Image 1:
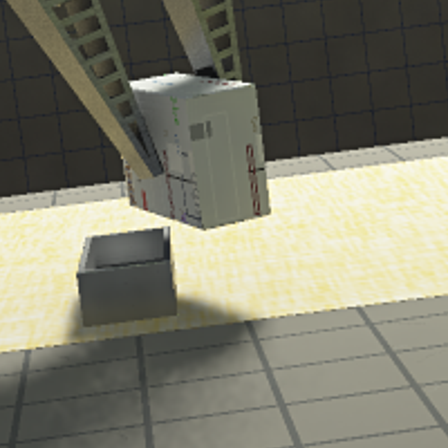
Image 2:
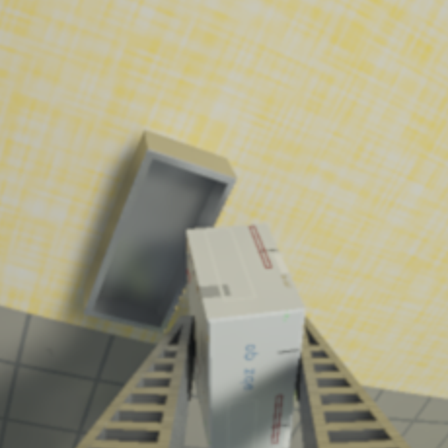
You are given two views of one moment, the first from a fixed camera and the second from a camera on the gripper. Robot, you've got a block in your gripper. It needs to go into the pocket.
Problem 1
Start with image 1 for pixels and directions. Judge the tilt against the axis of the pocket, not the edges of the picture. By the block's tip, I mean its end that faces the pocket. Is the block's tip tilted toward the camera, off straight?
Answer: No.
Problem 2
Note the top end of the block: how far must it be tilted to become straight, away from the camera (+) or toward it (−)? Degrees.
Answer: 3°
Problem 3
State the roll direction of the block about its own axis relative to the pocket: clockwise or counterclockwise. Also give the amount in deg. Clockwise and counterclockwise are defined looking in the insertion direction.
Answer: 24 degrees counterclockwise
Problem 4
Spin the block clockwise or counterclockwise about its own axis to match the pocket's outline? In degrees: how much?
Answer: 24 degrees clockwise
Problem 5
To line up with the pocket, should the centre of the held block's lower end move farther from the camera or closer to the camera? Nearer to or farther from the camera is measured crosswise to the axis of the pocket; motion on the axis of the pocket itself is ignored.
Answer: farther
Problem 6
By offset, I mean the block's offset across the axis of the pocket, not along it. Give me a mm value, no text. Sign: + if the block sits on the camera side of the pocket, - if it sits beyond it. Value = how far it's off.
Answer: 6.2
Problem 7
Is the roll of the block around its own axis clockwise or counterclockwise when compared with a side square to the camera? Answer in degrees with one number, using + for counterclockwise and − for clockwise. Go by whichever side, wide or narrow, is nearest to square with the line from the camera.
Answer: 24
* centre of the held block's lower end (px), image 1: [197, 210]
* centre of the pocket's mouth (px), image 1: [125, 247]
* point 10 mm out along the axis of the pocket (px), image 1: [121, 218]
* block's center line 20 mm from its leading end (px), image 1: [189, 150]
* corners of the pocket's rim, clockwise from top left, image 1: [91, 236], [162, 227], [162, 260], [83, 270]
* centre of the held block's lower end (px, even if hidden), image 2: [226, 301]
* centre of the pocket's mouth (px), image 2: [156, 250]
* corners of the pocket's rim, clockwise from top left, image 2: [152, 158], [228, 183], [160, 328], [91, 311]
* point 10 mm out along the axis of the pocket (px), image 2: [159, 267]
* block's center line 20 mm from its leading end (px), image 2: [238, 342]
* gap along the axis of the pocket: 10.2 mm
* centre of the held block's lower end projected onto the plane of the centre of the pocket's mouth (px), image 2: [220, 283]
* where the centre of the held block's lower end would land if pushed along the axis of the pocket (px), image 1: [201, 241]
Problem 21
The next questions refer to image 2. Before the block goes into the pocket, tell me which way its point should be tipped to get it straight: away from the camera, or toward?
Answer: Away
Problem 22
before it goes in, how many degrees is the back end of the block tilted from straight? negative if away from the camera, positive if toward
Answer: -2°
